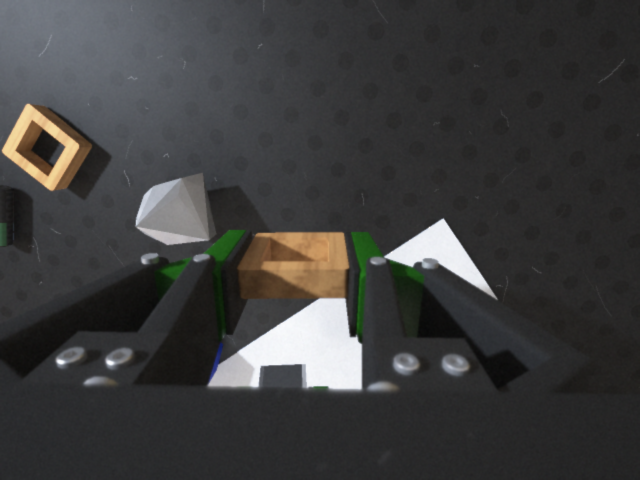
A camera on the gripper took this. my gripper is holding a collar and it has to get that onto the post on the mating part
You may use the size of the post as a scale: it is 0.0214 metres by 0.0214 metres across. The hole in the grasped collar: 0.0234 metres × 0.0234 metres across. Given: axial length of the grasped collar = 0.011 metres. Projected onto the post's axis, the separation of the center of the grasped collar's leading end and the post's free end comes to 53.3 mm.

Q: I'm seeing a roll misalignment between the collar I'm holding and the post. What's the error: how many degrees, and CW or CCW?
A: 5.1° CW
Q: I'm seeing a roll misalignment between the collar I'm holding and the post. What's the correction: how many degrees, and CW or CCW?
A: 5.1° CCW
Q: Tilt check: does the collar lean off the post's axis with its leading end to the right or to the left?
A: Right
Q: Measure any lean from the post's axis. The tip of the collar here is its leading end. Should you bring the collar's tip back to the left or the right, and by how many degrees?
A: The left, 1.7°
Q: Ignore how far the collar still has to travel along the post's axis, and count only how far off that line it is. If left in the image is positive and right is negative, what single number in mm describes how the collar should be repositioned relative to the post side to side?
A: +6.9 mm
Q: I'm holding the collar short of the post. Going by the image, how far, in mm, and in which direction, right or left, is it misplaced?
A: 6.9 mm, right
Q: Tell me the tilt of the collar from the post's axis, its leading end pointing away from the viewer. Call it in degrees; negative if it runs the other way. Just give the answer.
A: -4.1
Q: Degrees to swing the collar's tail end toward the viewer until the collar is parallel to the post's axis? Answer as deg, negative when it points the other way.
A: +4.1
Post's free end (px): (282, 379)
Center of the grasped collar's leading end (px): (297, 274)
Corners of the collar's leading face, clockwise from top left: (258, 256), (343, 255), (348, 298), (239, 299)
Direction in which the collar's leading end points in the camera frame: [0.01, 0.94, 0.35]
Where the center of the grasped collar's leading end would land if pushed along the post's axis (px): (298, 379)
